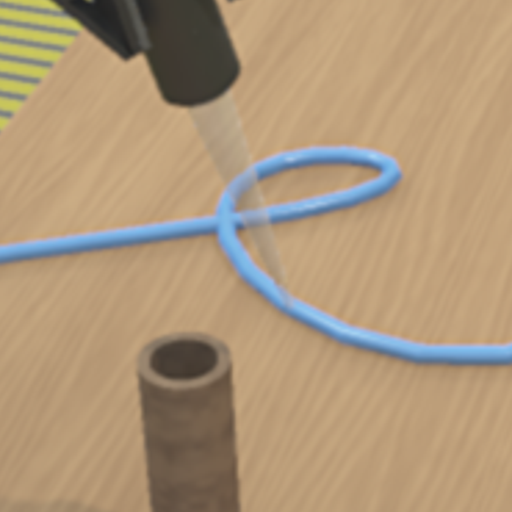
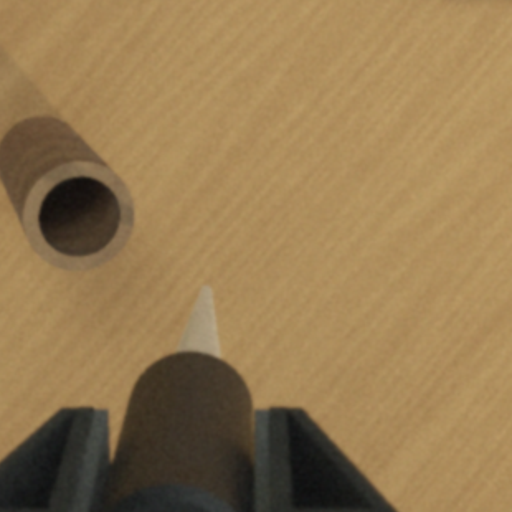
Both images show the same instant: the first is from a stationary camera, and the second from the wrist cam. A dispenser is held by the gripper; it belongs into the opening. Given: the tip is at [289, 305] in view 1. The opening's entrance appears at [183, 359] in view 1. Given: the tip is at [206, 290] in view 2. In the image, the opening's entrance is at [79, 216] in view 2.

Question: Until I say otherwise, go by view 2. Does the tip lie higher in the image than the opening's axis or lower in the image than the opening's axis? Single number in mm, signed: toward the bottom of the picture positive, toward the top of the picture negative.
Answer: 9.7
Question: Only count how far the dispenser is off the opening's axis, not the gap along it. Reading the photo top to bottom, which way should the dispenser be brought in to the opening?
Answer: Toward the top
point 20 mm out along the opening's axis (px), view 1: [176, 267]
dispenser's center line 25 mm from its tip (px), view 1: [247, 197]
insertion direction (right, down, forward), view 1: [0.10, 0.77, 0.63]
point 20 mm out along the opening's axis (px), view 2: [100, 247]
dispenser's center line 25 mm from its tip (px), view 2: [199, 341]
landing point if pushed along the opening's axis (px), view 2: [187, 269]
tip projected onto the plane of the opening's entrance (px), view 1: [291, 362]
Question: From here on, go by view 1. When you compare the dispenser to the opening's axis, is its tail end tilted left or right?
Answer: left
